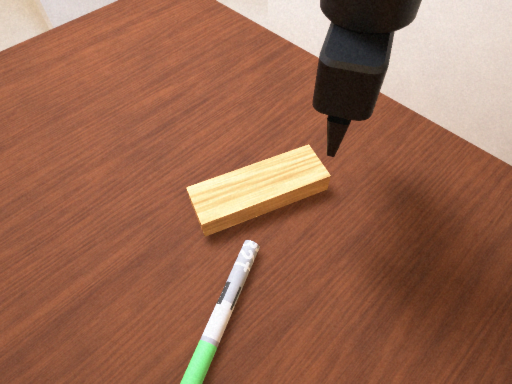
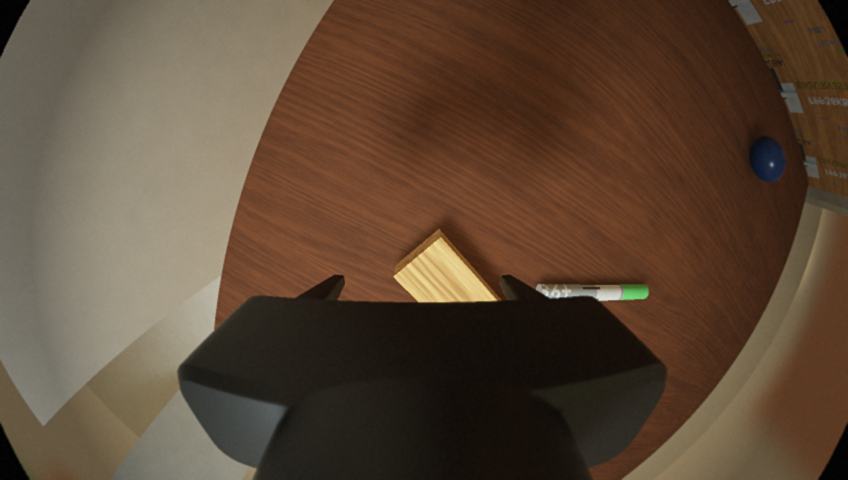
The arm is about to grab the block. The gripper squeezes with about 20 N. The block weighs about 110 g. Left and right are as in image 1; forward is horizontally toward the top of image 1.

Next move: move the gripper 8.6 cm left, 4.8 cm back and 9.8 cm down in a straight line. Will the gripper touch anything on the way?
Yes
